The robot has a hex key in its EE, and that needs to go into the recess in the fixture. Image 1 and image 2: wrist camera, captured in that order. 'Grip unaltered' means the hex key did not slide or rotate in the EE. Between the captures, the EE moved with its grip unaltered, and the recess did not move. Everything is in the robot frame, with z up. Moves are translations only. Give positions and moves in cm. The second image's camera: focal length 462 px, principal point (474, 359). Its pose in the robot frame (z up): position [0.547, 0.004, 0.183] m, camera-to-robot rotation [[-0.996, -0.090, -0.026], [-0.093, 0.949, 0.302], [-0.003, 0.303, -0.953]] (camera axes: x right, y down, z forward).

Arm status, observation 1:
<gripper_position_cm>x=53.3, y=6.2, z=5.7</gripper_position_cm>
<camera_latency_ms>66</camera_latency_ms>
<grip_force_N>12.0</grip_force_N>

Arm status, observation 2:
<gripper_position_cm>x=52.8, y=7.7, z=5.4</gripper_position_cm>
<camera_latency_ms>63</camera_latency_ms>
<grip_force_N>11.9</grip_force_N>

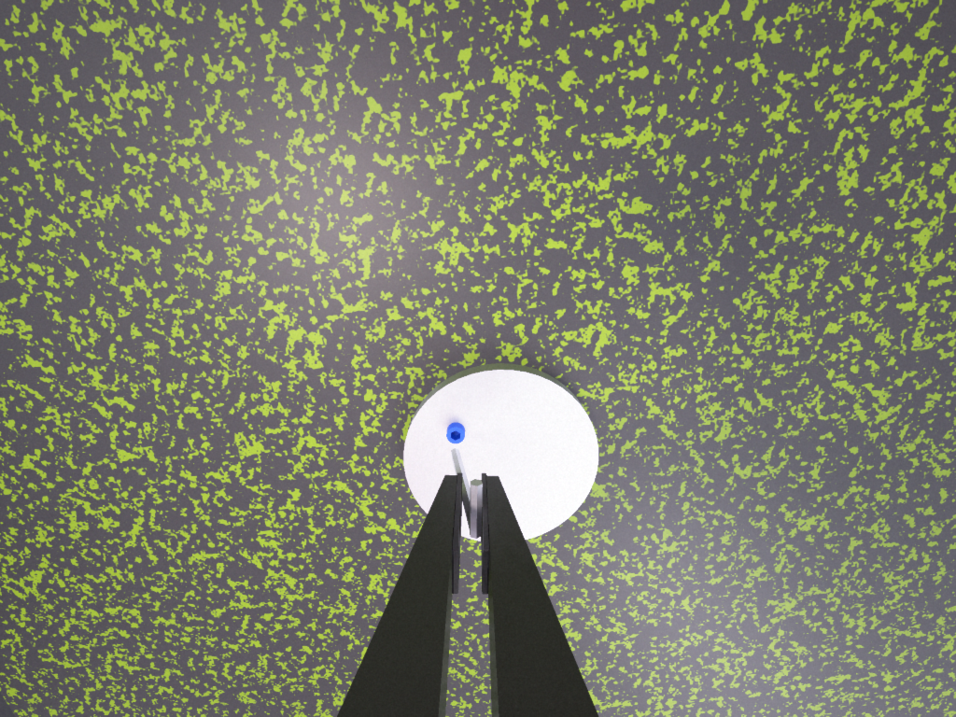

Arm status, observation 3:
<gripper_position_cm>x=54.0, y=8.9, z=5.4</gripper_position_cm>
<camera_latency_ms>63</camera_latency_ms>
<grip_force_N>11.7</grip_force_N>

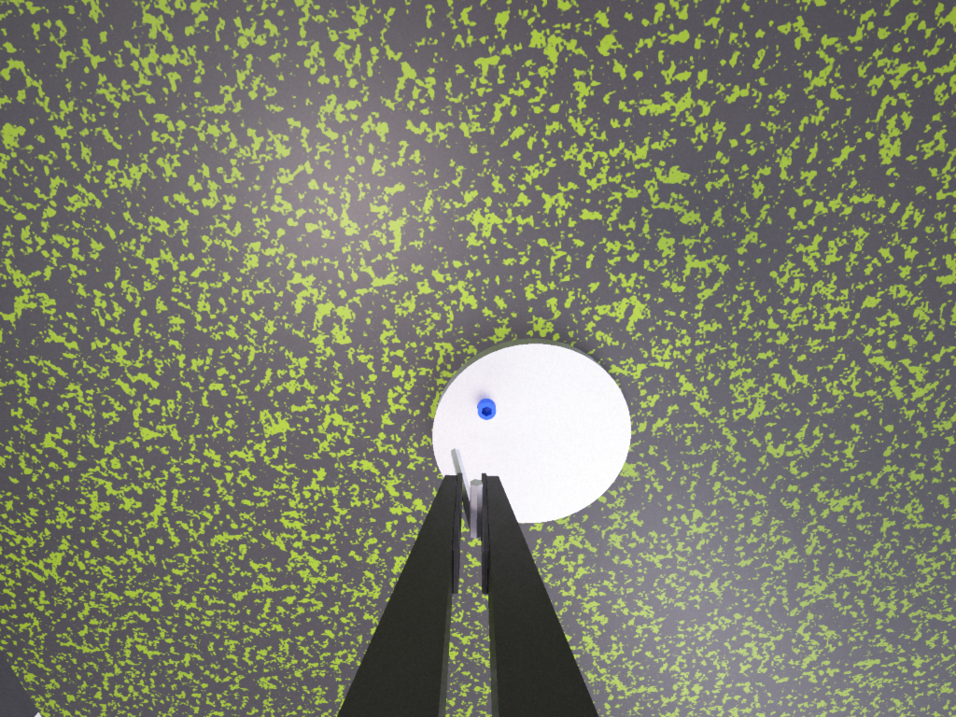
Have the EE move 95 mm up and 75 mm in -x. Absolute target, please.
x=46.5, y=8.9, z=14.9
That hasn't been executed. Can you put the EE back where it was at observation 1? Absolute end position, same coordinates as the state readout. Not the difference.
x=53.3, y=6.2, z=5.7
